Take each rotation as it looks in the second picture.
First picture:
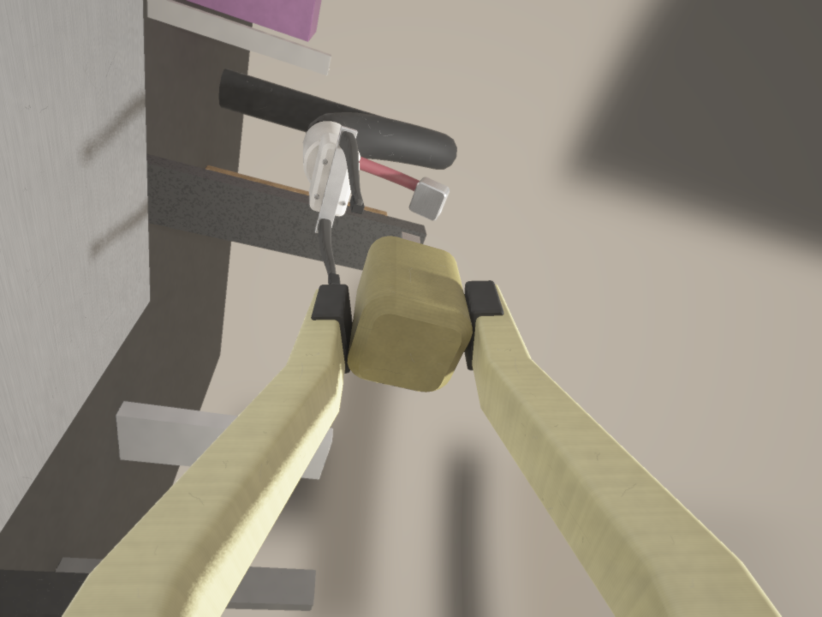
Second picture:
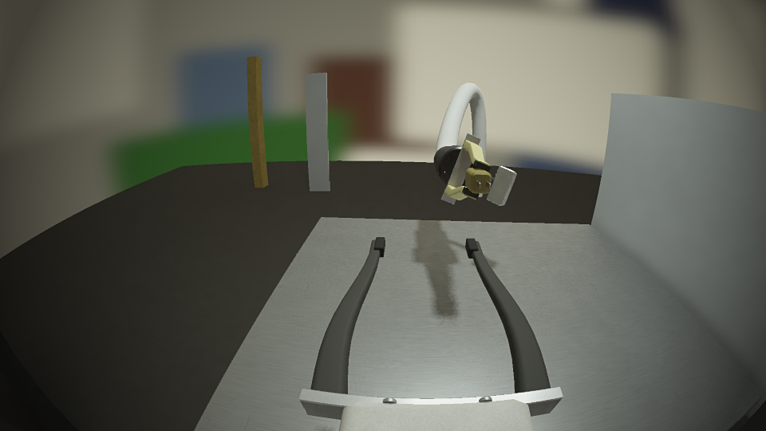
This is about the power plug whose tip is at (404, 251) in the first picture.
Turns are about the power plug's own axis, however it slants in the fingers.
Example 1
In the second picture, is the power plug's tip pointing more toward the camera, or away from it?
toward
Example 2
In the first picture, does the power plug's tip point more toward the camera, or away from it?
away
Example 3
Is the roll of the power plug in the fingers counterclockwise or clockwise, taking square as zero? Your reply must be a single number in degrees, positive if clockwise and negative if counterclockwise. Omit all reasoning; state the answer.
-19
